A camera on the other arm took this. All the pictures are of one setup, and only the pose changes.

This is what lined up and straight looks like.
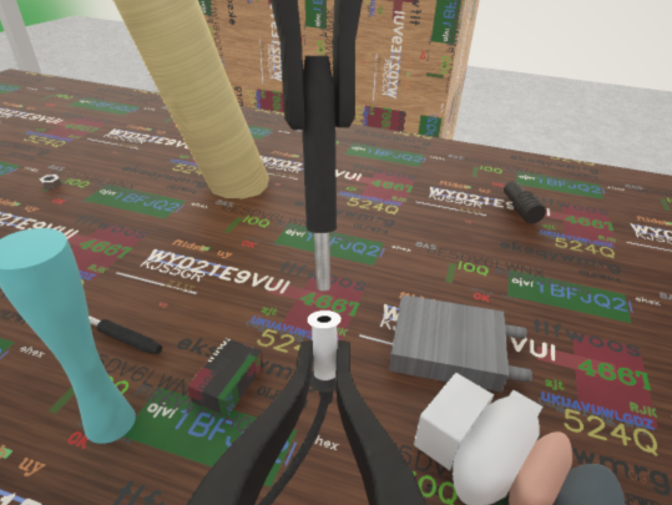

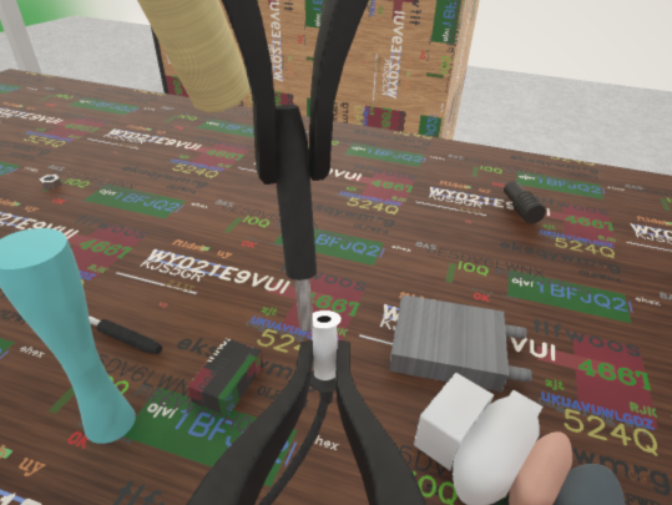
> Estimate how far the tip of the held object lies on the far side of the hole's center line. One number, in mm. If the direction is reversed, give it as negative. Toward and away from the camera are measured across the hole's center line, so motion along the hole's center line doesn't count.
-5.0

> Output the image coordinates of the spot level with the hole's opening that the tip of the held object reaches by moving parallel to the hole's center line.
(306, 329)

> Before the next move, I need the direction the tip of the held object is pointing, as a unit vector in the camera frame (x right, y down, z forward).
[0.02, 0.86, 0.51]

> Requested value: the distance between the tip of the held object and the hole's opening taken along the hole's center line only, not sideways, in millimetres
0.3 mm

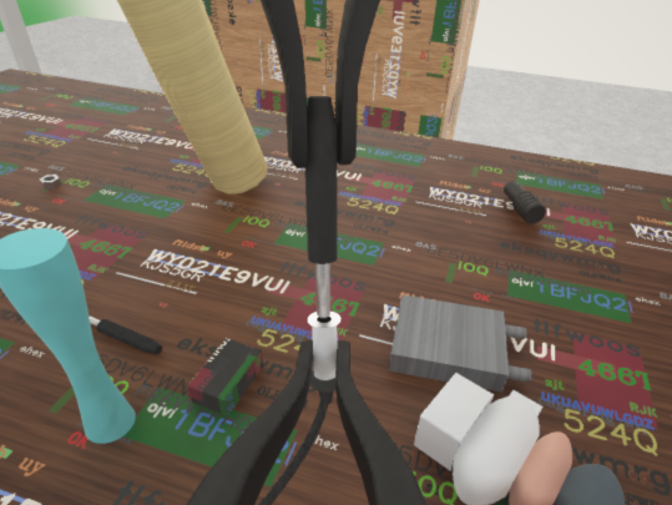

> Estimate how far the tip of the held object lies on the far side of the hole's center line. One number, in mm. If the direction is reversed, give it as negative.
0.0

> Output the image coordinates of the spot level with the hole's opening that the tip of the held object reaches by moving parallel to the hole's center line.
(323, 319)

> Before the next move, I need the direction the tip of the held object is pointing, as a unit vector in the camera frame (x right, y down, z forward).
[-0.01, 0.90, 0.44]

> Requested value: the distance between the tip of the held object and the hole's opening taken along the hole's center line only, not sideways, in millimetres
1.2 mm

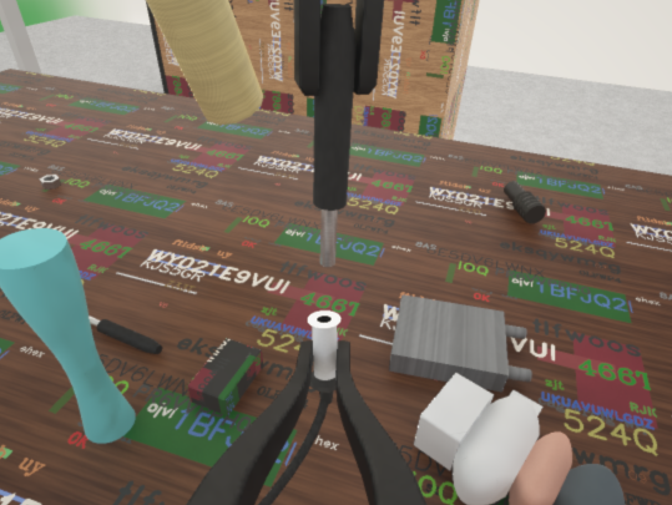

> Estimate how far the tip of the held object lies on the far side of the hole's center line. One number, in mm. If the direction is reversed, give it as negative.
-4.9

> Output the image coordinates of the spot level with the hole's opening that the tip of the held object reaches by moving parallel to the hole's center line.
(329, 328)

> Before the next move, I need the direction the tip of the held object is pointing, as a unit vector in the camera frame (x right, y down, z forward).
[-0.06, 0.80, 0.60]

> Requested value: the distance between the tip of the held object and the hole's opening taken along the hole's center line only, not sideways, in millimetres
19.6 mm

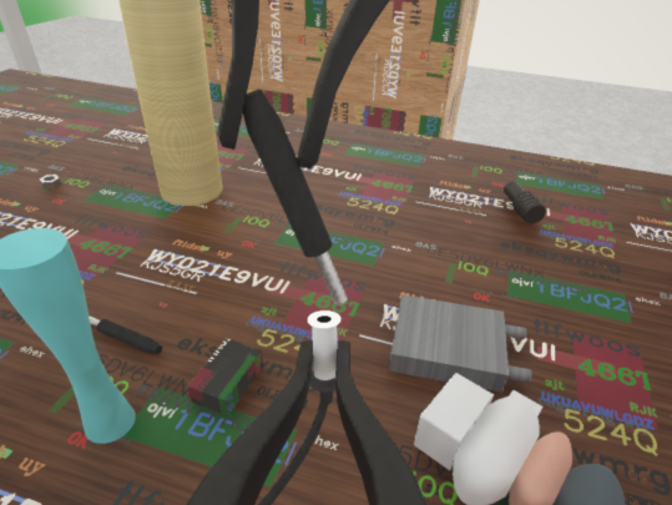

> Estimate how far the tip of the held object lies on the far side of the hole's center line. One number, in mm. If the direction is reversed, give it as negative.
-0.6

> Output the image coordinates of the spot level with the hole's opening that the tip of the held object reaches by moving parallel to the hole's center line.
(341, 320)

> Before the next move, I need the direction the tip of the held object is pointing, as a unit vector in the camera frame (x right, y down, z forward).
[0.33, 0.80, 0.51]

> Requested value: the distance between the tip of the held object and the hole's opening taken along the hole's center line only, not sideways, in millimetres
6.0 mm

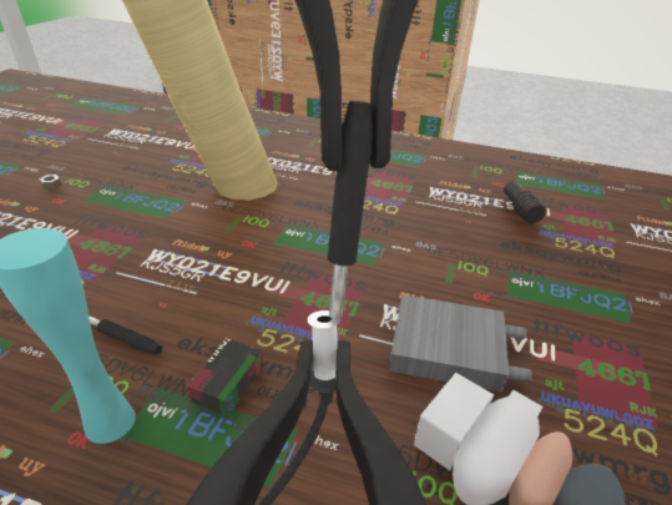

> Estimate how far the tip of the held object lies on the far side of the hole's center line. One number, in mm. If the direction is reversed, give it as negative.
0.8

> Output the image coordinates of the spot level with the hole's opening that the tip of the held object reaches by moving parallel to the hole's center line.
(335, 317)

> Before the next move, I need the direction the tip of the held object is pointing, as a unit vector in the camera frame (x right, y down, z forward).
[-0.12, 0.90, 0.43]

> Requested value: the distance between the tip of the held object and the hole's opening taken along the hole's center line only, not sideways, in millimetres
0.3 mm

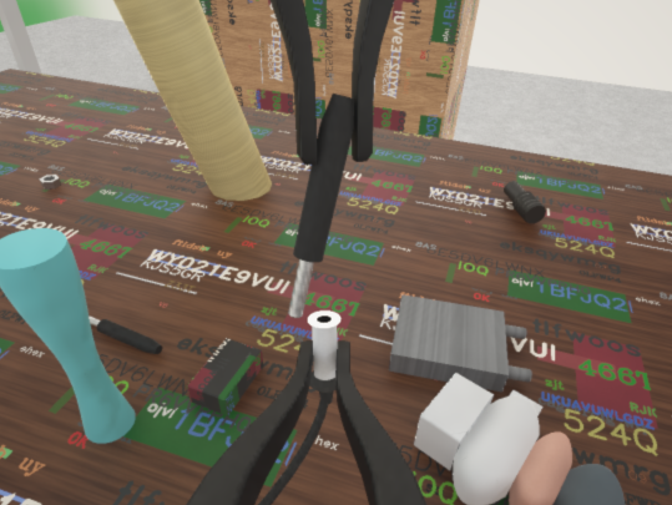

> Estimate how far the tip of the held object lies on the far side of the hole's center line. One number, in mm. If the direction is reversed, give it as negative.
-2.6

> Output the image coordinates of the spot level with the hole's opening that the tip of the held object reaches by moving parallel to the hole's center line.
(295, 325)

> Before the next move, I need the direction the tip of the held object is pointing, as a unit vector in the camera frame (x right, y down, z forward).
[-0.24, 0.90, 0.36]

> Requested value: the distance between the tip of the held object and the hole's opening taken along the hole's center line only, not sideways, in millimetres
3.2 mm

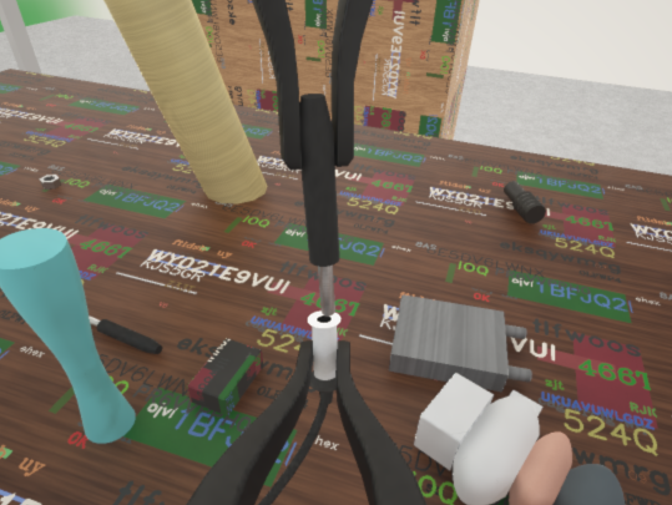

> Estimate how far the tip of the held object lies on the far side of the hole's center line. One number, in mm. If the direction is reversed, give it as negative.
-1.2

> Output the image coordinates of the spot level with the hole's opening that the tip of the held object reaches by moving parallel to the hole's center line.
(328, 321)

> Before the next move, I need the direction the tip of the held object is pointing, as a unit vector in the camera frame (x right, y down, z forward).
[0.03, 0.84, 0.54]

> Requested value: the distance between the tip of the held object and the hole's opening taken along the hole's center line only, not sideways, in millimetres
2.6 mm
